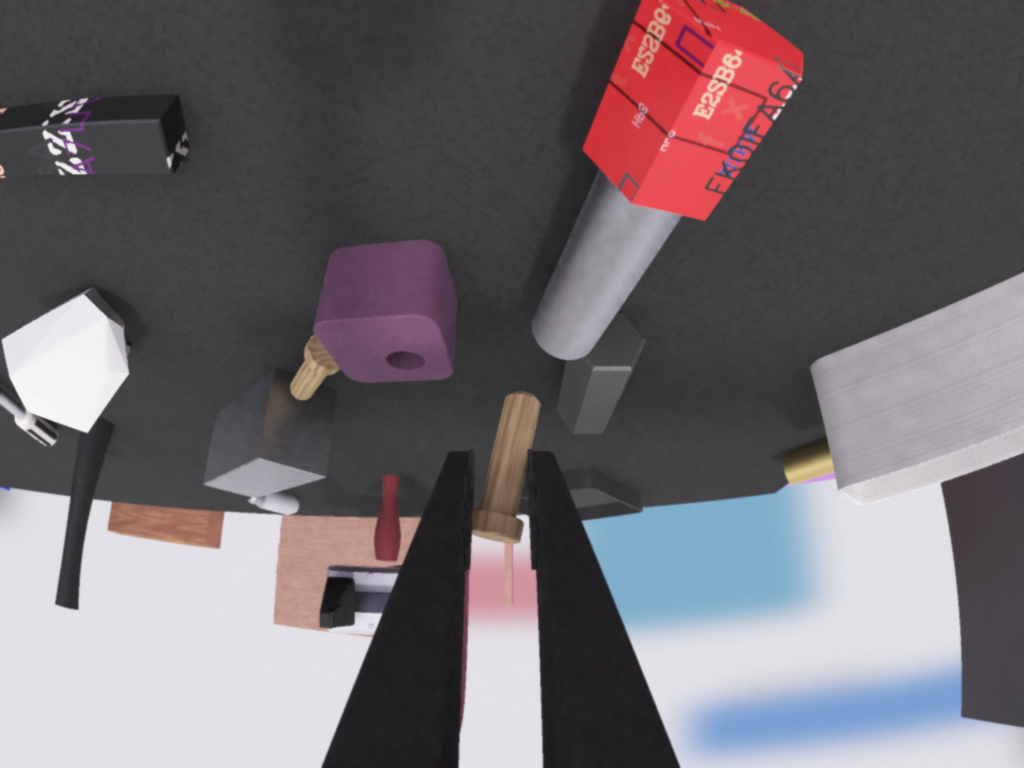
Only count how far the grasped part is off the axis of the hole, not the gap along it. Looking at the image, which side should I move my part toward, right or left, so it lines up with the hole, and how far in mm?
Left, 37.8 mm
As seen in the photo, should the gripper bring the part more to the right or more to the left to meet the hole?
It should bring it more to the left.
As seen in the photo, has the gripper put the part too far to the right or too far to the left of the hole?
It has put it too far to the right.
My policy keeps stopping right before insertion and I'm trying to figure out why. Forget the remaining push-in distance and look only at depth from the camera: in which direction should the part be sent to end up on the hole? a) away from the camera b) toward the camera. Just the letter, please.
b
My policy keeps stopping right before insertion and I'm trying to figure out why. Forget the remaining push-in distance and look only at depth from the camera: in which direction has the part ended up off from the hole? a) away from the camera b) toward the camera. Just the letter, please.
a
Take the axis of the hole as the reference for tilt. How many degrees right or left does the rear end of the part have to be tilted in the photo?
13° right.
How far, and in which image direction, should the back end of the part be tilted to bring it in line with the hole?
13° to the right
